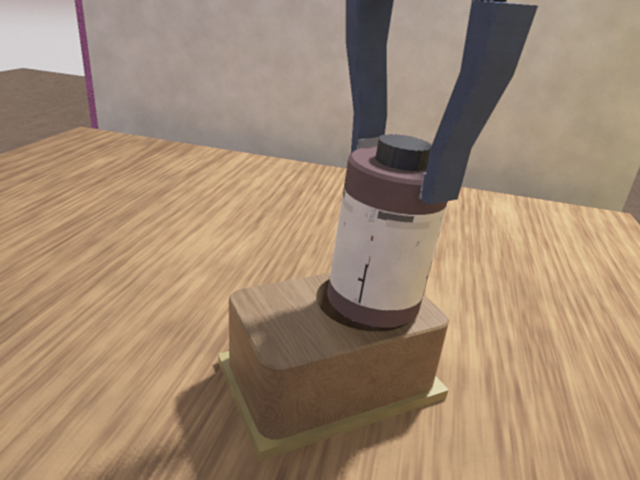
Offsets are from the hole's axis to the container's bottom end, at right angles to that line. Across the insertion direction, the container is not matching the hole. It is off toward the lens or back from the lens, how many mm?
Toward the lens, 5.6 mm.
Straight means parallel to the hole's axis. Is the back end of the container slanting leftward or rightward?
It slants rightward.
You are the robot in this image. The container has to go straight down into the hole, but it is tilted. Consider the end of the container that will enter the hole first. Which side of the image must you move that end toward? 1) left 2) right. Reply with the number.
2
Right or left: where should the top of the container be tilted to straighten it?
left
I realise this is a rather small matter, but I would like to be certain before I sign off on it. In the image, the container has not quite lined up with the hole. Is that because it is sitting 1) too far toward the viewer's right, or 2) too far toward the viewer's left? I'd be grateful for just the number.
1
